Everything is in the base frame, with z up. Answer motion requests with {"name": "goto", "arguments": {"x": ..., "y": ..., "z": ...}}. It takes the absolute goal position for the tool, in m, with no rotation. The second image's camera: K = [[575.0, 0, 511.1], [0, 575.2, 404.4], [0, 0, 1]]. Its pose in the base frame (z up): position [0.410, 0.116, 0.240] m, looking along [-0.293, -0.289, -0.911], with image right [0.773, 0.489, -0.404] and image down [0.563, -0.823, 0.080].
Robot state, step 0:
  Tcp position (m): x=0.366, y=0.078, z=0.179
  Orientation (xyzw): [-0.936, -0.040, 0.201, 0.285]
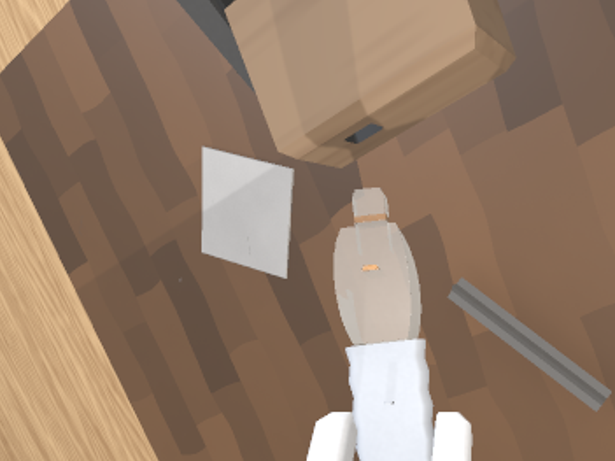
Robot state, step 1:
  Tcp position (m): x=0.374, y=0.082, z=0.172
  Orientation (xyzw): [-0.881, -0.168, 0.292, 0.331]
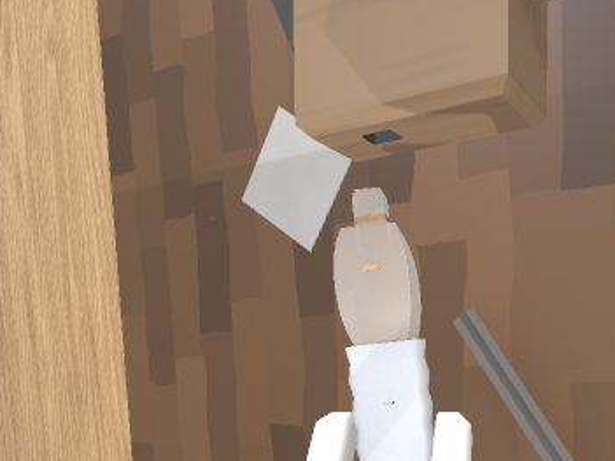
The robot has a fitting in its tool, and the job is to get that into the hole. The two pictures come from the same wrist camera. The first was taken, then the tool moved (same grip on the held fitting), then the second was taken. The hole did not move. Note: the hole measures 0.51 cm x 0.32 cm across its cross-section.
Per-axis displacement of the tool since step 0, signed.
x=0.008, y=0.004, z=-0.007
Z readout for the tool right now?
0.172 m
